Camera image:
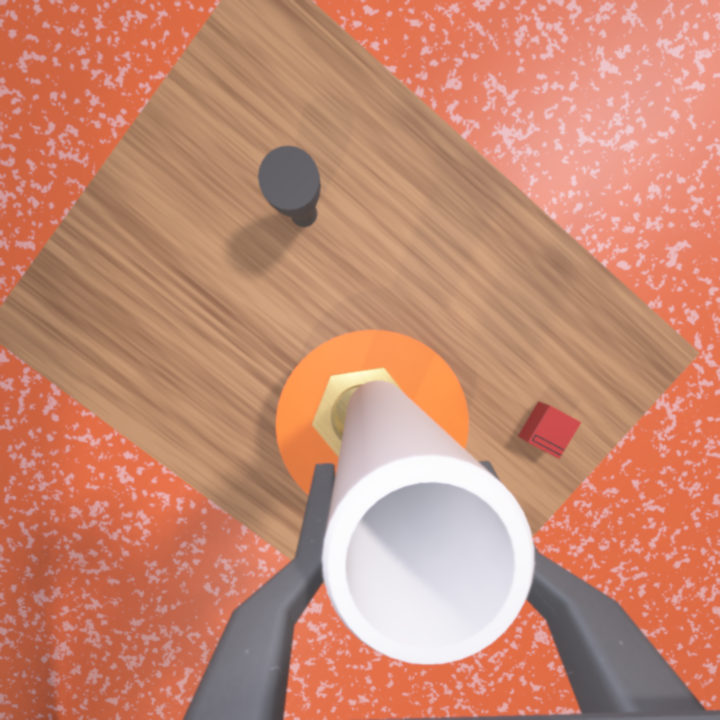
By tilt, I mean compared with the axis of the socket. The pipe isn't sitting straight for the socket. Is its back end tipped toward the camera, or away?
Toward
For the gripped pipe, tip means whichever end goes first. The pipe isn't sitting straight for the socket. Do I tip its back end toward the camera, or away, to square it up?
Away
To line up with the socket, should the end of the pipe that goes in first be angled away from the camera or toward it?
toward
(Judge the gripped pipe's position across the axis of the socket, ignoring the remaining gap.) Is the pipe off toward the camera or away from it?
toward
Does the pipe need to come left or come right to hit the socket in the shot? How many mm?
Left, 9.1 mm
